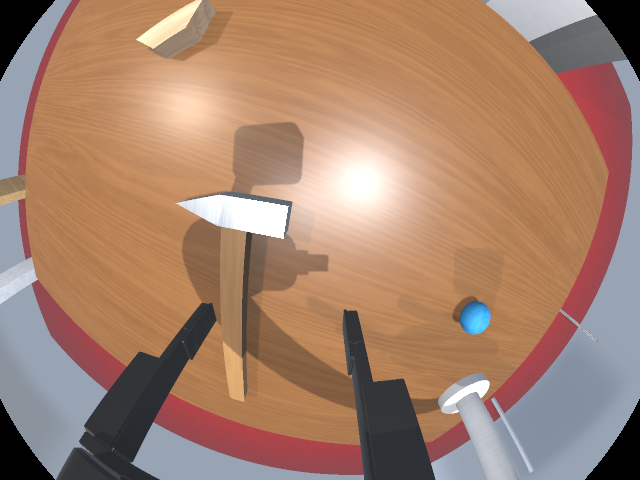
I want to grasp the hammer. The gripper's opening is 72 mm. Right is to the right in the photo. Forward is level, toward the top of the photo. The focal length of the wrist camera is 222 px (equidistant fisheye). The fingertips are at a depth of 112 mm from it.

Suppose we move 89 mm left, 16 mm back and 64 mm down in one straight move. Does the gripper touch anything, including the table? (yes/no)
yes

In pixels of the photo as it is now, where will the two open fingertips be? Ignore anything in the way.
[167, 277] and [230, 283]

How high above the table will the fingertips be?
8 mm
